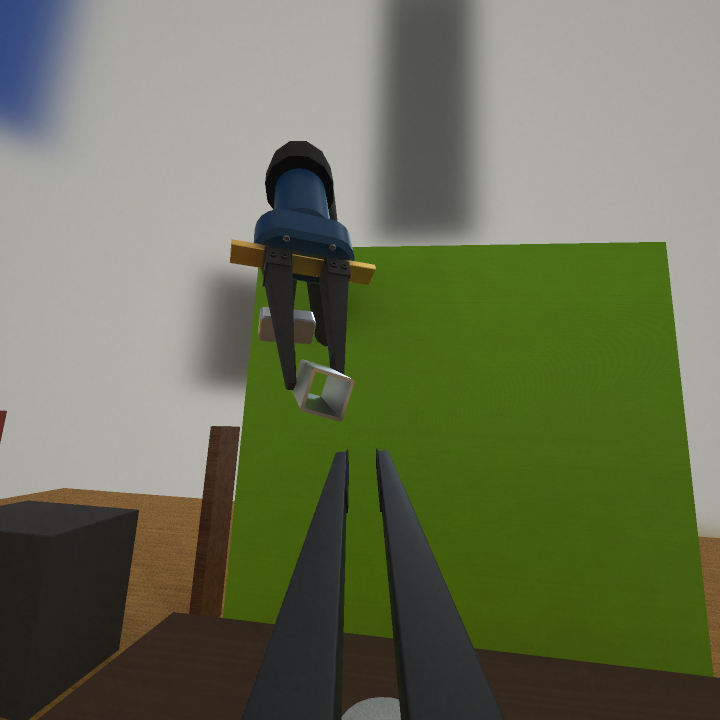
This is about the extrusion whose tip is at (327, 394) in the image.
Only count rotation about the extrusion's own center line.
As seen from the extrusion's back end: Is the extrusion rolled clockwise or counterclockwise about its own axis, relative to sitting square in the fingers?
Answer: Counterclockwise
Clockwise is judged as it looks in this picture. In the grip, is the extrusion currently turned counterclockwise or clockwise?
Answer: Clockwise
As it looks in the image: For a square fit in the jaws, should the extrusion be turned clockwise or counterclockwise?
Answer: Counterclockwise
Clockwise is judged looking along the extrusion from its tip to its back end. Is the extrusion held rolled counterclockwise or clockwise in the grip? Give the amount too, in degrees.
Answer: 12 degrees clockwise
